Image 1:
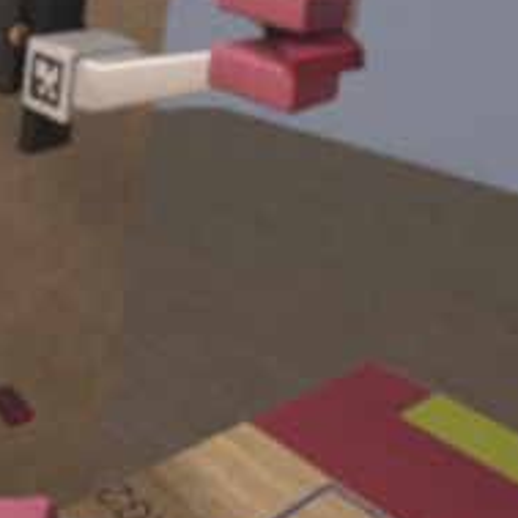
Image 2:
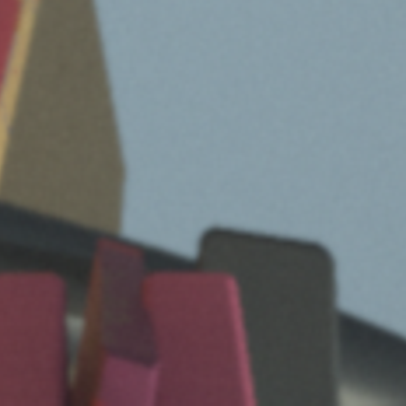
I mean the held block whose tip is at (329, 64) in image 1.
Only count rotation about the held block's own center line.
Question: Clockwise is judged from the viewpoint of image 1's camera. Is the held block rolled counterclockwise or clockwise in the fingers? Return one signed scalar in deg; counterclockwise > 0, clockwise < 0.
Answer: 15

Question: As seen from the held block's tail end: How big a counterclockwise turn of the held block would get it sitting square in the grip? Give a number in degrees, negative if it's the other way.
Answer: 15
